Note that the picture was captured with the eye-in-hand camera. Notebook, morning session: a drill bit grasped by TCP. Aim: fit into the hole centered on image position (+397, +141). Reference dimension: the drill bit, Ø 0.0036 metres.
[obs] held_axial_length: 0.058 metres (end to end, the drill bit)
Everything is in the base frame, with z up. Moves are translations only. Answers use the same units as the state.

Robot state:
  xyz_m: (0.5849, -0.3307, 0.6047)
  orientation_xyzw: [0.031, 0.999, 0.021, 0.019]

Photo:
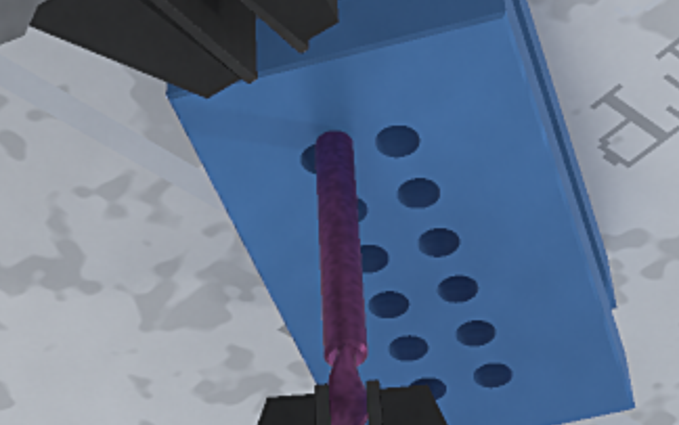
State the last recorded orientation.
[0.031, 0.999, 0.021, 0.019]
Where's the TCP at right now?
(0.5849, -0.3307, 0.6047)
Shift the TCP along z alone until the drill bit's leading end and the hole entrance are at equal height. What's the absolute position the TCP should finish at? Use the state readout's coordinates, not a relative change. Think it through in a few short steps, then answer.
Now at (0.5849, -0.3307, 0.6047)
Move by (0.0000, 0.0000, -0.0002)
x: 0.5849 + 0.0000 = 0.5849
y: -0.3307 + 0.0000 = -0.3307
z: 0.6047 - 0.0002 = 0.6045
=> (0.5849, -0.3307, 0.6045)
